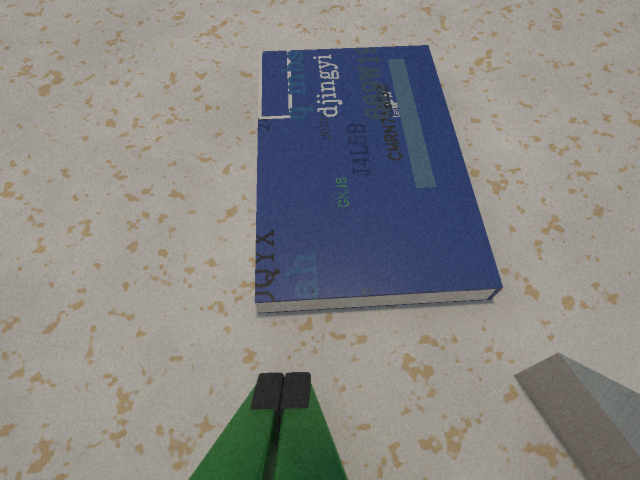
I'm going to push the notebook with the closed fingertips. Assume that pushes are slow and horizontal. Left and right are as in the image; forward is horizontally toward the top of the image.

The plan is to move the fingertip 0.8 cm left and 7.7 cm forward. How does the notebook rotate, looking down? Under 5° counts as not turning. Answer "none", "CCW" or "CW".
CW
